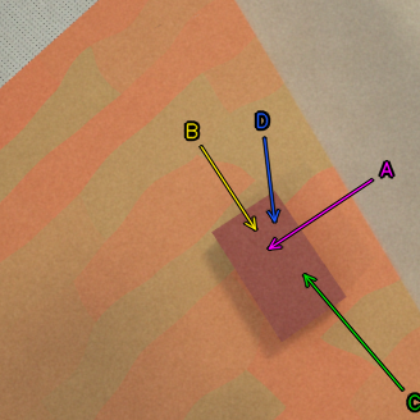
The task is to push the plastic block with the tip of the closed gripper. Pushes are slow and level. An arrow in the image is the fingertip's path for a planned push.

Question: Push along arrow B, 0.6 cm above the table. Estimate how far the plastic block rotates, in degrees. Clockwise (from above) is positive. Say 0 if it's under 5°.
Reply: 0
